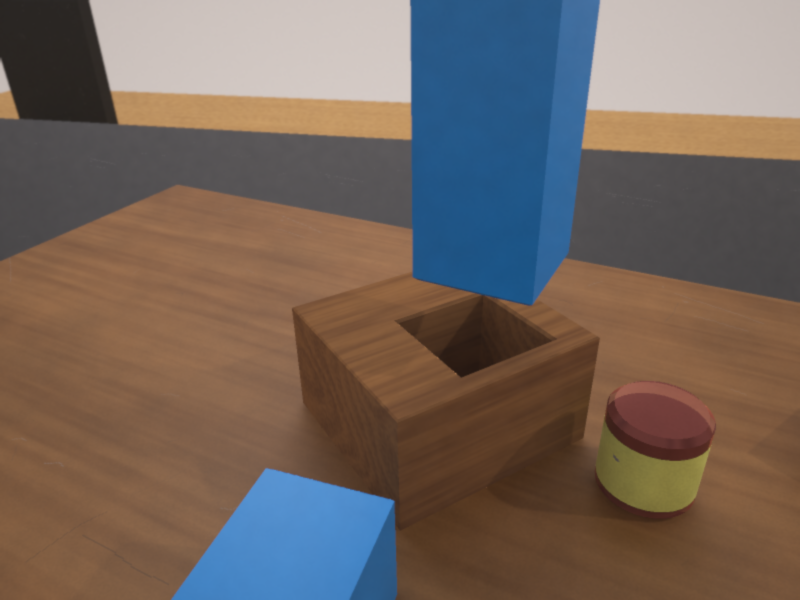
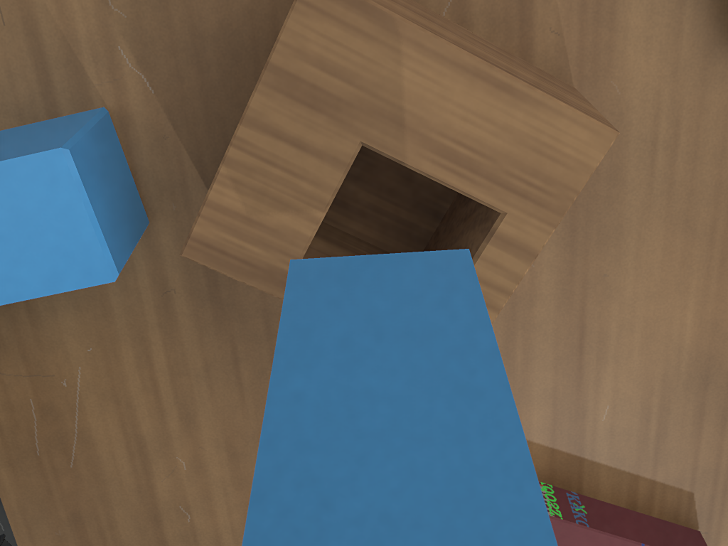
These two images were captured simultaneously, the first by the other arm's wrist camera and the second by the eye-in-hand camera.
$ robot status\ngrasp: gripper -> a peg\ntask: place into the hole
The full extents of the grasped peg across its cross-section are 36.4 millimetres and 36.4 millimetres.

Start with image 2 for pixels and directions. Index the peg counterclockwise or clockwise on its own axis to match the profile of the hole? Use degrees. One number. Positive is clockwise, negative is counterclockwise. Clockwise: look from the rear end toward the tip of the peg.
31
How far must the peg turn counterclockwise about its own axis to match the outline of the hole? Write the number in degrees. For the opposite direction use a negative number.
-31
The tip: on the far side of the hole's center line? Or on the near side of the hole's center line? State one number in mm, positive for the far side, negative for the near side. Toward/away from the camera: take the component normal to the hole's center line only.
6.8
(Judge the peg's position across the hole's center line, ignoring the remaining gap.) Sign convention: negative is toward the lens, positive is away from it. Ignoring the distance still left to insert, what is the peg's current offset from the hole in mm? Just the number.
6.8
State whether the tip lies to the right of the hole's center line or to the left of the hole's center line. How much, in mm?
Left, 4.2 mm
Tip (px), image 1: [492, 268]
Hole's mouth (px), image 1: [473, 329]
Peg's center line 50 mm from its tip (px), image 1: [503, 100]
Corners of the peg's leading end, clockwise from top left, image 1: [418, 280], [463, 237], [563, 256], [529, 305]
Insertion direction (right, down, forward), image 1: [0.02, 0.87, 0.50]
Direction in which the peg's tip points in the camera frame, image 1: [0.02, 0.87, 0.50]
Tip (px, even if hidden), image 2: [383, 328]
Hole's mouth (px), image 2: [395, 246]
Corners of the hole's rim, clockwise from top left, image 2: [362, 146], [501, 214], [425, 335], [293, 276]
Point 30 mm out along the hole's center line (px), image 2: [402, 306]
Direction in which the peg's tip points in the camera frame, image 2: [-0.01, -0.45, 0.90]
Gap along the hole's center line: 26.6 mm
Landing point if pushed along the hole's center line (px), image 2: [380, 273]
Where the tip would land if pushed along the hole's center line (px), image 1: [488, 340]
